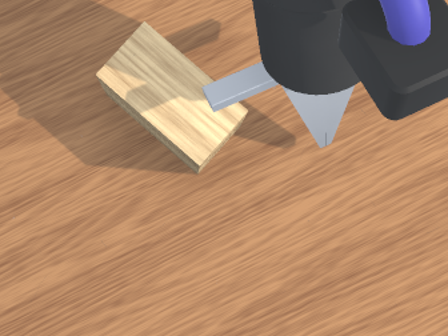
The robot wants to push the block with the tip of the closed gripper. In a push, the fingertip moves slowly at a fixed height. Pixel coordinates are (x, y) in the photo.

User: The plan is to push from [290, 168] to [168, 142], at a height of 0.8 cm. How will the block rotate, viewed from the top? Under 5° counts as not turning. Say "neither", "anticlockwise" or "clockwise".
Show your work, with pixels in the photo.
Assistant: In the photo, it goes mostly left.
The center of mass is at [172, 102]. Projected to the push's height, it's at [173, 108].
The push's line passes below the center of mass.
Pushing left, below the center of mass, turns it clockwise.
Answer: clockwise
